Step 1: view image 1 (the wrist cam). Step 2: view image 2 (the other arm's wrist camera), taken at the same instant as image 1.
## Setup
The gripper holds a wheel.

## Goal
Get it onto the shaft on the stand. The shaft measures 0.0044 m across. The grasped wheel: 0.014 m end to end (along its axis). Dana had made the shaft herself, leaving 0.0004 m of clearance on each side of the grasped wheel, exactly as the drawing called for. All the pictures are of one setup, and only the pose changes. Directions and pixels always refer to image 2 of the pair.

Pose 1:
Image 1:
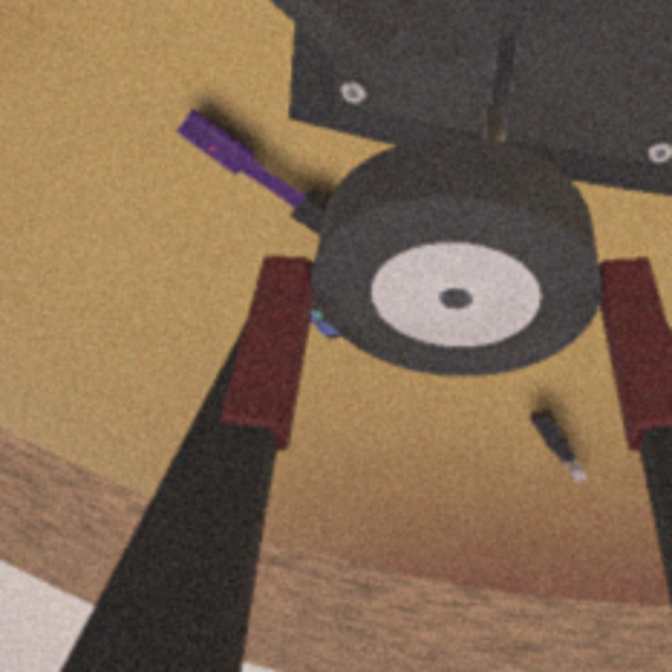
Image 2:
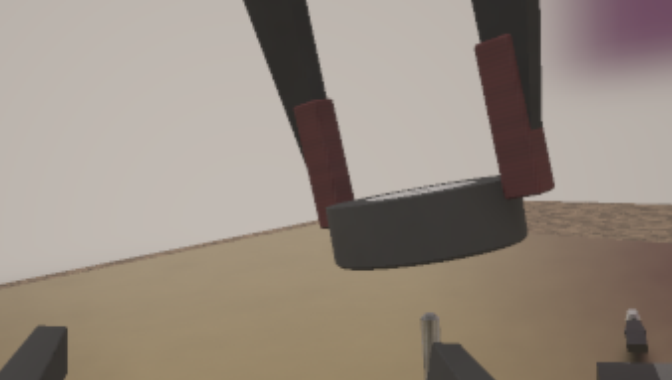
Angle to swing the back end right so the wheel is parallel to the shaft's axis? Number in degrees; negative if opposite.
4.9
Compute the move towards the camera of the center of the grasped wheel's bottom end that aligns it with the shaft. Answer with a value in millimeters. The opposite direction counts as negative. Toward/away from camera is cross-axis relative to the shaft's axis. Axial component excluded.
-2.9
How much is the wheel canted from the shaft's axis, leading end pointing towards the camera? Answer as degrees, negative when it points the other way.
3.5
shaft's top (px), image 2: (429, 313)

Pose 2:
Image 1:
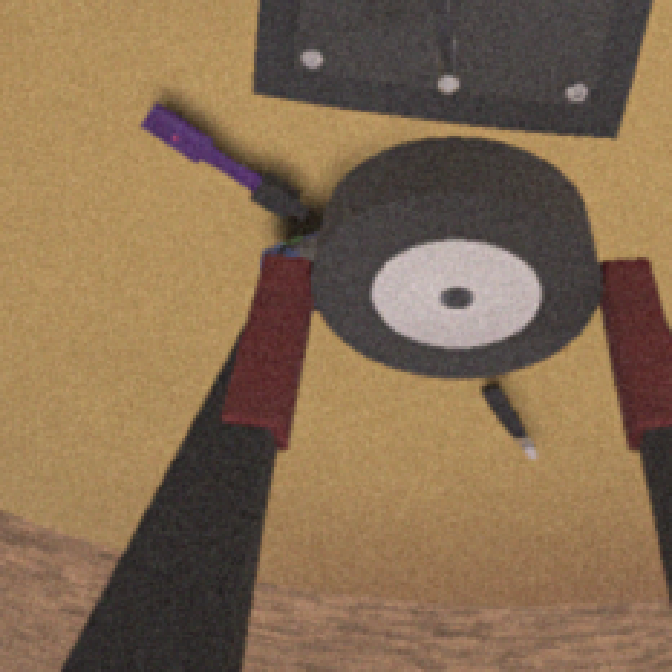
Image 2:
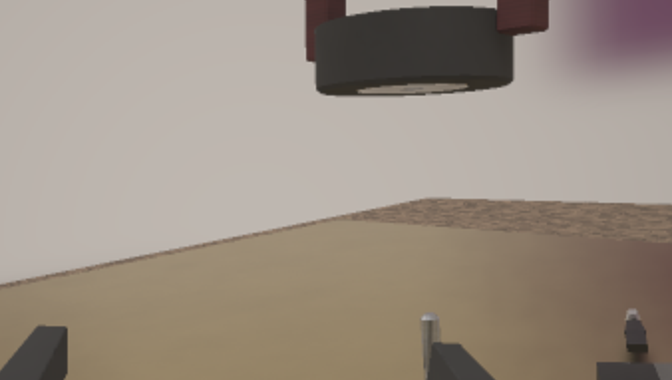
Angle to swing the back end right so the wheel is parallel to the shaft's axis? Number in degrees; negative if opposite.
-4.2
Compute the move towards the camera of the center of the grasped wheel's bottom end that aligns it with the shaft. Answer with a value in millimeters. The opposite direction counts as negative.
0.0
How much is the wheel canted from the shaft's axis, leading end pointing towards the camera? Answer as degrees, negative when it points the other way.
2.7
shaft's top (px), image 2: (429, 313)

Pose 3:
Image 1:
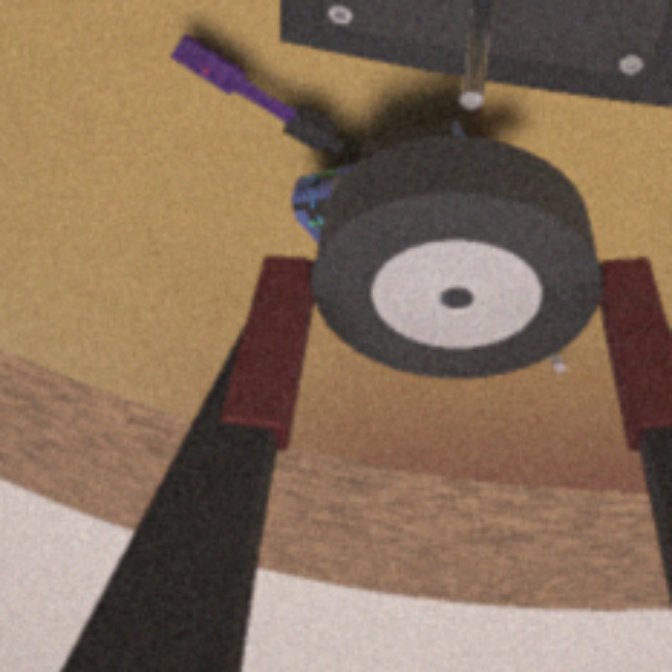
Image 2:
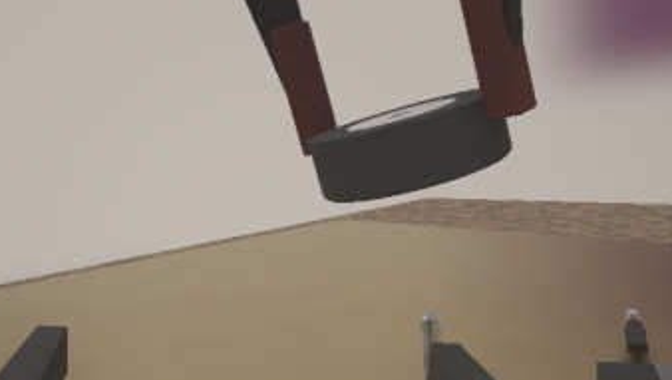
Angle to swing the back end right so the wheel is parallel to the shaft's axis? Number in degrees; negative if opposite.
9.4
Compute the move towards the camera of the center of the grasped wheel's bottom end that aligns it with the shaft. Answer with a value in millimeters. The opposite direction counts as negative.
-0.9
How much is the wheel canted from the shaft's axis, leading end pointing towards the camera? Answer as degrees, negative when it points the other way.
-4.9
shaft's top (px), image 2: (429, 313)

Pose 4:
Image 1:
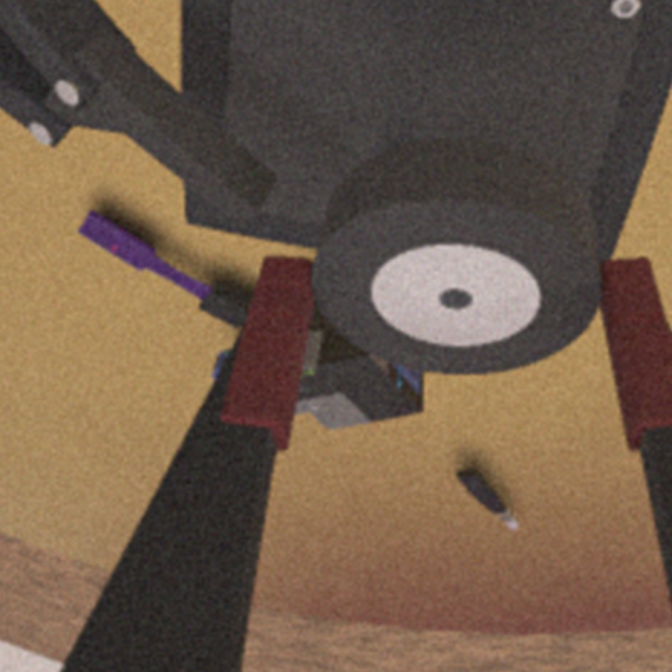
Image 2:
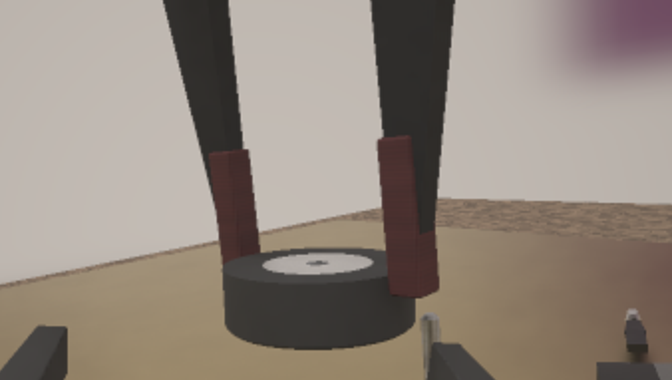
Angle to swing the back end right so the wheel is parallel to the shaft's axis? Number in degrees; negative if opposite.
-3.7
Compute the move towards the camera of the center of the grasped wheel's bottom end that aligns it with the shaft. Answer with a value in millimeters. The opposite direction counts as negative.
-8.9
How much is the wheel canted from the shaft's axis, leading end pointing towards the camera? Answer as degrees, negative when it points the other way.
0.7
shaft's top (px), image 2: (429, 313)

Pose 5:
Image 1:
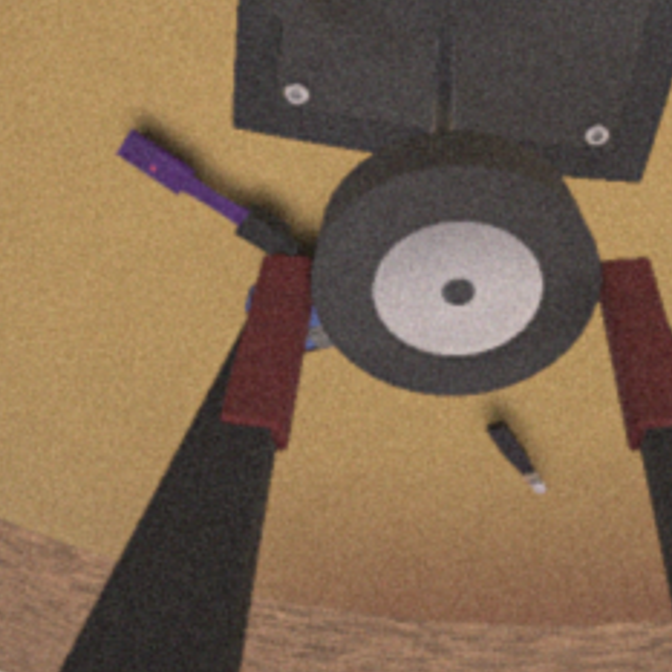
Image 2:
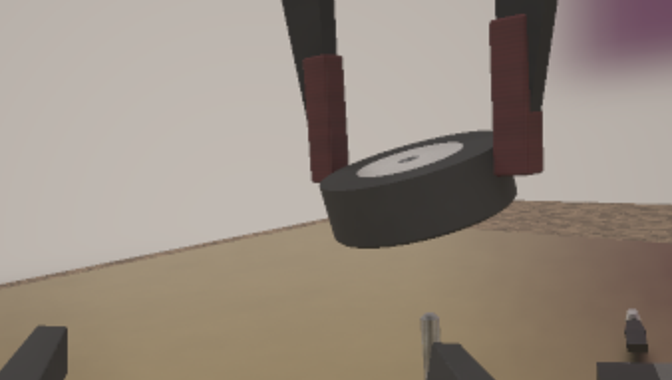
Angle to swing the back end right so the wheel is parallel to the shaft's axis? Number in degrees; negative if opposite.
9.8
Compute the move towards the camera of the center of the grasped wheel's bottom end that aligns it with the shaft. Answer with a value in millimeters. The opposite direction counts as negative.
3.8
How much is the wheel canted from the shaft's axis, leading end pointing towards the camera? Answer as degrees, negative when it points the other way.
-6.8
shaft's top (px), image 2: (429, 313)

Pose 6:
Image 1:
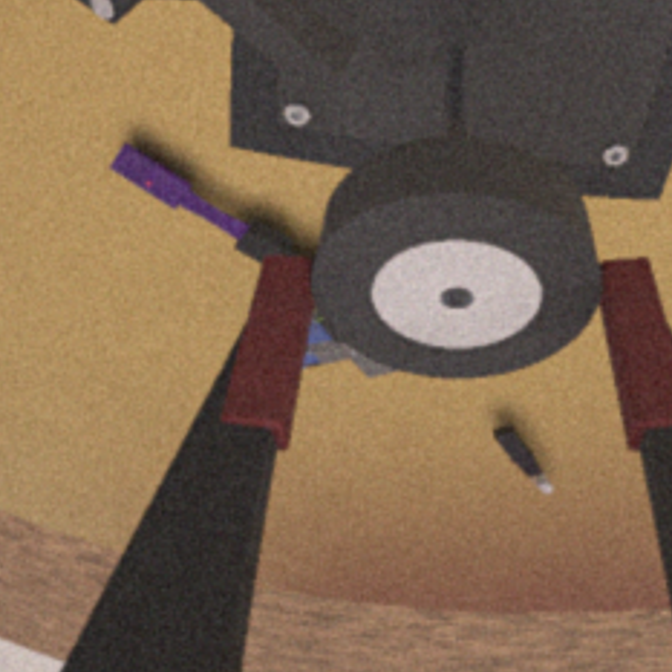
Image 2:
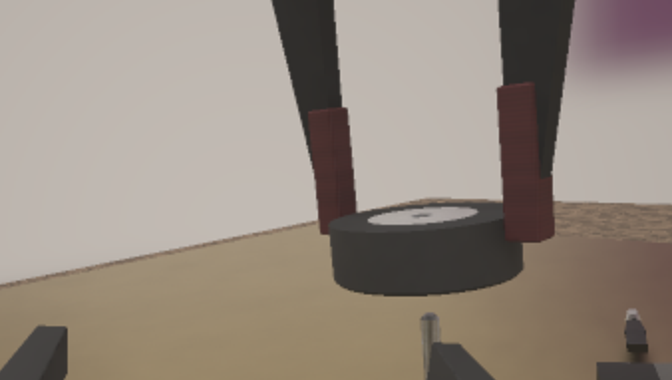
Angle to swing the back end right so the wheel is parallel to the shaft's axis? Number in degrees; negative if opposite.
0.0
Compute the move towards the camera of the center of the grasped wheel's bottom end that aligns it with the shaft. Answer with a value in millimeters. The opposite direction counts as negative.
0.0
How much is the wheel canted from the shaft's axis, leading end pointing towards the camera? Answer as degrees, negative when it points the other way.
0.0
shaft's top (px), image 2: (429, 313)
